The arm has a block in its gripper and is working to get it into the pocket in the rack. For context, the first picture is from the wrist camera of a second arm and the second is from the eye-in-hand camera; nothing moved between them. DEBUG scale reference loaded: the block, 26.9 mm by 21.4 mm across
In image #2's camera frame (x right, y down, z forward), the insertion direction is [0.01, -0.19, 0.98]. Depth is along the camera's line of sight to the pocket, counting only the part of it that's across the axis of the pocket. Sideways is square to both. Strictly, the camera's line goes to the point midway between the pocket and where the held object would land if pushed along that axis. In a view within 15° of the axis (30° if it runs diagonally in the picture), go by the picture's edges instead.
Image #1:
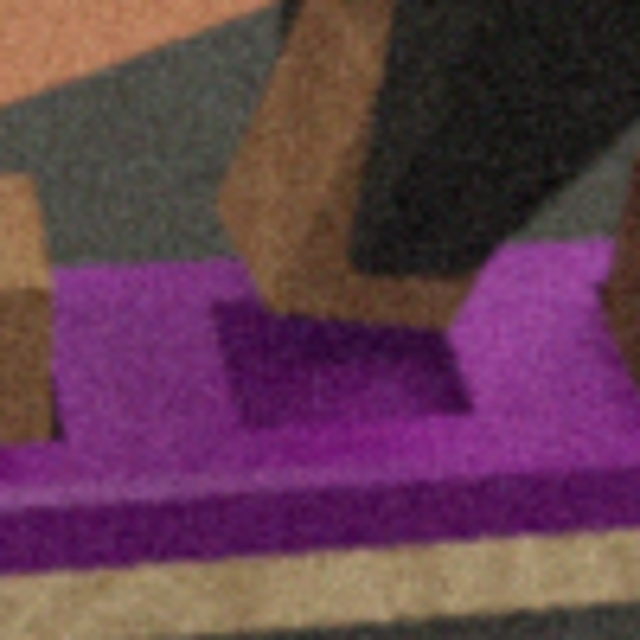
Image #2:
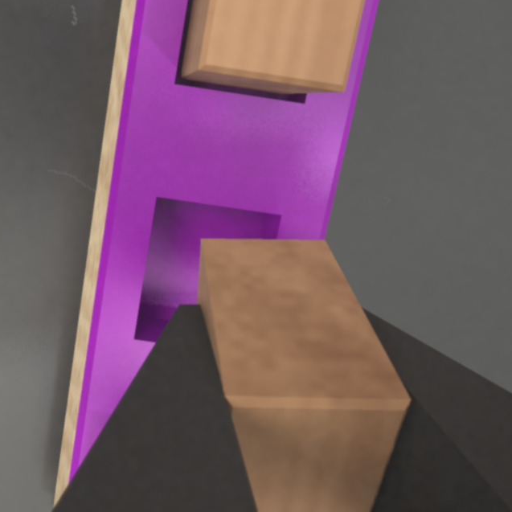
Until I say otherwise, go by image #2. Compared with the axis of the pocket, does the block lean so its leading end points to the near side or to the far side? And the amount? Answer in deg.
15 degrees to the near side

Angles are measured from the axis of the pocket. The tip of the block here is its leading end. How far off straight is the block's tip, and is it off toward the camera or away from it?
15°, toward the camera

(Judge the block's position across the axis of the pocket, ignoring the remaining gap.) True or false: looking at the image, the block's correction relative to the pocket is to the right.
False

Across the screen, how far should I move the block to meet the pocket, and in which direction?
7 mm to the left

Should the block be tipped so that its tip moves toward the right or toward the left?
Its tip should move toward the left.

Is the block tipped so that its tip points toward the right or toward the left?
Its tip points toward the right.

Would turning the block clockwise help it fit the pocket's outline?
Yes.

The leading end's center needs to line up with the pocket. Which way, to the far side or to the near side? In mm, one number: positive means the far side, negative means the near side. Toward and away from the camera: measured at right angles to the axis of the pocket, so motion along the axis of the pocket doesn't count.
-4

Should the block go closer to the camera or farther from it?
Closer
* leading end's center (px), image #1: (330, 271)
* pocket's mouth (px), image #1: (340, 356)
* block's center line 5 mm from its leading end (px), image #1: (346, 241)
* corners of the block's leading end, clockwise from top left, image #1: (220, 214), (387, 234), (441, 329), (270, 312)
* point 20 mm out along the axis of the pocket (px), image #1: (357, 232)
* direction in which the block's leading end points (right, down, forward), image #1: [-0.37, 0.72, 0.58]
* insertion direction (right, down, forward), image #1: [-0.09, 0.72, 0.69]
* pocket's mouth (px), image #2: (205, 278)
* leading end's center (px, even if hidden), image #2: (254, 297)
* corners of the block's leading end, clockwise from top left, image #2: (205, 240), (317, 241), (297, 348), (197, 346)
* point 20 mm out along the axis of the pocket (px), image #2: (220, 321)
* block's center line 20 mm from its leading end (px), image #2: (276, 381)
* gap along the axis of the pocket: 7 mm
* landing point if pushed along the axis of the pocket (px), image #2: (246, 283)
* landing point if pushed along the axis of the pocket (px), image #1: (325, 315)
